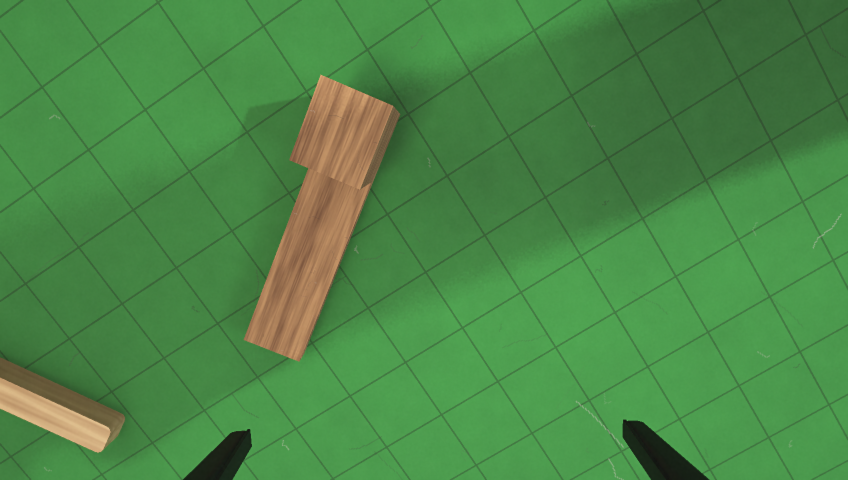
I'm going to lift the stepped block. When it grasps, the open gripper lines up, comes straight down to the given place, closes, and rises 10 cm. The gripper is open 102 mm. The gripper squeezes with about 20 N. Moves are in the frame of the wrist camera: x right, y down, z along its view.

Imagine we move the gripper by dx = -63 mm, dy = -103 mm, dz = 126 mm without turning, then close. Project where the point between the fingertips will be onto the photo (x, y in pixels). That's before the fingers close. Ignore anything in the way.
[306, 143]

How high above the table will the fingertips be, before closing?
27 mm

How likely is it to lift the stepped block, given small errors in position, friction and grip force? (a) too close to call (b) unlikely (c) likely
c

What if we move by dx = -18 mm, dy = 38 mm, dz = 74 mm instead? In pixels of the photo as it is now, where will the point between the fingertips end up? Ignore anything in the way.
[388, 458]

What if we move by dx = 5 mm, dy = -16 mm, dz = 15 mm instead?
[451, 363]
